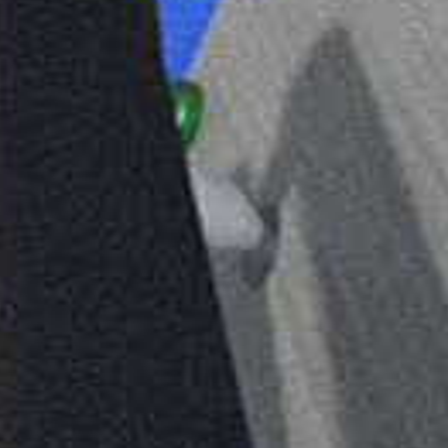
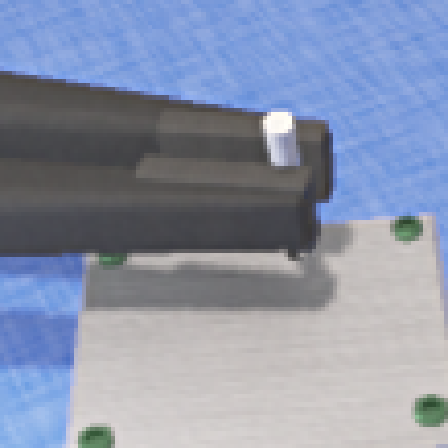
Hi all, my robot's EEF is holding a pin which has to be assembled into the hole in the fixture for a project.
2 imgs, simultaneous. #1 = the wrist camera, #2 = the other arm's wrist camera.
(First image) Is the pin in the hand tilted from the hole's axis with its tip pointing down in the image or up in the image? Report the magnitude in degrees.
10° down
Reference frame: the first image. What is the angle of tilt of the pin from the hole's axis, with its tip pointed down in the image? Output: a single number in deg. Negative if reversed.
10
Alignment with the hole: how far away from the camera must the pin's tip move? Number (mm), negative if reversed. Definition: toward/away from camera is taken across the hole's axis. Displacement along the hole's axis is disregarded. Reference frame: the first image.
-0.7
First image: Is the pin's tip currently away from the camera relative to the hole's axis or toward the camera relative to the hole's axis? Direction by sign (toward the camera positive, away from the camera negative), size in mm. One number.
-0.7
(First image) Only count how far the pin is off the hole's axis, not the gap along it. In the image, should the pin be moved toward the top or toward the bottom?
Bottom
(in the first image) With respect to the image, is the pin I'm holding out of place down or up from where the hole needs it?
up
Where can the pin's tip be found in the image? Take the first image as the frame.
(252, 233)
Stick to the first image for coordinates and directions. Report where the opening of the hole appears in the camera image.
(260, 246)
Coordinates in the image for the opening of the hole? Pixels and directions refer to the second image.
(300, 251)
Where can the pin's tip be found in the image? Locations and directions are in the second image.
(305, 250)
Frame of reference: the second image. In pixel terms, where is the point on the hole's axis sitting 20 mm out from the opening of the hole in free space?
(289, 163)
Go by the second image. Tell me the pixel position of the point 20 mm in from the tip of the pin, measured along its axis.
(290, 182)
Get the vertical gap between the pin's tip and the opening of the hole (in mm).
0.4
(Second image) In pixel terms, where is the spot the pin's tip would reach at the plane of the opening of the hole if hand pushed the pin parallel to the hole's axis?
(305, 252)
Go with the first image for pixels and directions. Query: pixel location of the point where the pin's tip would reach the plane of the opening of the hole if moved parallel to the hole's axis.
(258, 235)
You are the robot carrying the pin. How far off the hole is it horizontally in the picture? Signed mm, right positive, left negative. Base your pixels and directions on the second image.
+0.9 mm
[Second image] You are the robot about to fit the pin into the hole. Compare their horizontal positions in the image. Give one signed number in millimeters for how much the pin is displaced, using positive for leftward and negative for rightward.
-0.9 mm
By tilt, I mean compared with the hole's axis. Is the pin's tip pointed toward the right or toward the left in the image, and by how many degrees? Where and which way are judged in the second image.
Toward the right, 3°
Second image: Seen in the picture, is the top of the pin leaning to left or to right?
left
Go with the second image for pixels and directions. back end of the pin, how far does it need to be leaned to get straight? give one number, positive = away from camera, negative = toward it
+13°
